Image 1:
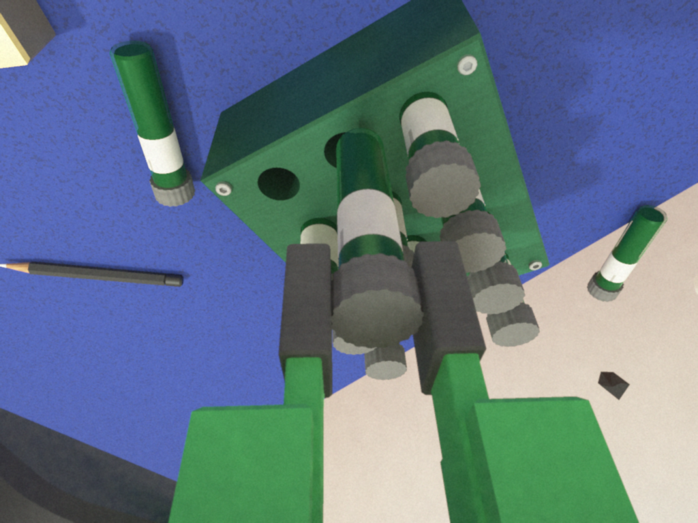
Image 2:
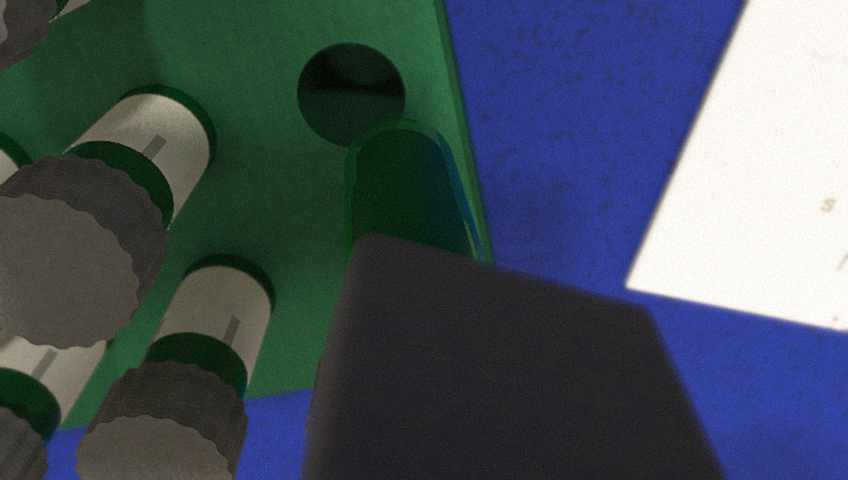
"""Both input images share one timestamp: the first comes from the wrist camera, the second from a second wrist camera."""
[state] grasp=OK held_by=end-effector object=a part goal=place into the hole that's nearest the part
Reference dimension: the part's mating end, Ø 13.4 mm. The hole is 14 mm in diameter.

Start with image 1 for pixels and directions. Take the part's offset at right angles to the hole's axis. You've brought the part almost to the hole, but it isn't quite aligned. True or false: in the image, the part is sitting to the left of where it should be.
False

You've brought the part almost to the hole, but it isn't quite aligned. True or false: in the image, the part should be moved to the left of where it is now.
True

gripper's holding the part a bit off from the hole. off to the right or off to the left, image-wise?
to the right

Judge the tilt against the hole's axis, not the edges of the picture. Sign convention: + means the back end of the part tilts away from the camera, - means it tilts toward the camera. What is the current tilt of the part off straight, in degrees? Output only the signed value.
-6

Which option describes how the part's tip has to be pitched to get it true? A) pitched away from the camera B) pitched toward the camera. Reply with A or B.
B

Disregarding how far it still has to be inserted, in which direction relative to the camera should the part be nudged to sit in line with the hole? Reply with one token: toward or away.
away

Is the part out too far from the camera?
No
